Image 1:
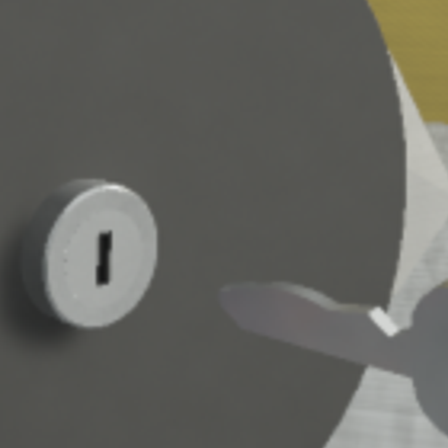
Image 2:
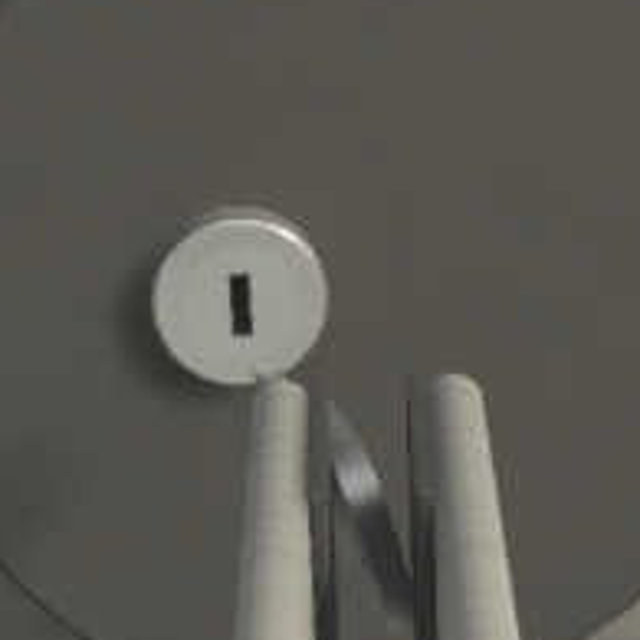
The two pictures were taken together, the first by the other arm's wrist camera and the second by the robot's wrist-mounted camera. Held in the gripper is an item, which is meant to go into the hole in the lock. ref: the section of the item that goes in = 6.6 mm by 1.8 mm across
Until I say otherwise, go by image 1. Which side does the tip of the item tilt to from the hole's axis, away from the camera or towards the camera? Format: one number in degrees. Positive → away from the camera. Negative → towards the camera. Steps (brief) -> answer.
Tip at (224, 294)
20 mm back along its center line: (367, 334)
If it were straight, that would be at (352, 338)
The difference has a component of 14.4 px away from the camera
At about 5.93 px/mm, that's 14.4 / 5.93 = 2.4 mm
Its tail end leans asin(2.4 / 20) = 7° that way, so its tip points towards the camera
=> -7
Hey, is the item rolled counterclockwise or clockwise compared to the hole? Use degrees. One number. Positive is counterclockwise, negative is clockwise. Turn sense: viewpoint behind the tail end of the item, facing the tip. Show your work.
Across its tip, its midline runs from (223, 287) to (225, 302)
Matched to the hole, that would run from (225, 286) to (223, 302)
So it's rolled about 15° counterclockwise
=> 15
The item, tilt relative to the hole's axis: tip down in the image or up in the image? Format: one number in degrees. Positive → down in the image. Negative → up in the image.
3
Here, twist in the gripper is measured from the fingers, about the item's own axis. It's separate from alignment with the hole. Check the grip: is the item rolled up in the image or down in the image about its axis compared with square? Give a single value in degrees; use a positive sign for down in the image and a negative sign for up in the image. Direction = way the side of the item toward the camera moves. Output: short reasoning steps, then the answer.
Across its tip, its midline runs from (223, 287) to (225, 302)
Square in the fingers, that would run from (225, 286) to (223, 302)
So it's rolled about 15° down in the image
=> 15
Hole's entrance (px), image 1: (103, 258)
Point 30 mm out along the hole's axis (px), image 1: (271, 316)
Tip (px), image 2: (262, 373)
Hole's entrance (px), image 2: (240, 305)
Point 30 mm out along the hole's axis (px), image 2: (269, 409)
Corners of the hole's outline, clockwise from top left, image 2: (228, 274), (249, 272), (253, 335), (232, 337)
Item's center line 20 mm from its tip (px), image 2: (312, 448)
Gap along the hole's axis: 22.0 mm
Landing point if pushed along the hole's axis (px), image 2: (242, 299)
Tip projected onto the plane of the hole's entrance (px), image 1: (105, 253)
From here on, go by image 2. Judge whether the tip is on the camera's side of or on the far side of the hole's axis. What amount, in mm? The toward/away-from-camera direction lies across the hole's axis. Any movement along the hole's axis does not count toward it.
0.6 mm to the camera's side
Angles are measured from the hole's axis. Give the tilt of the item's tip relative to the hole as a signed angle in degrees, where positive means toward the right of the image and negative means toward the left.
-7°
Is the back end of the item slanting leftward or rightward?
It slants rightward.
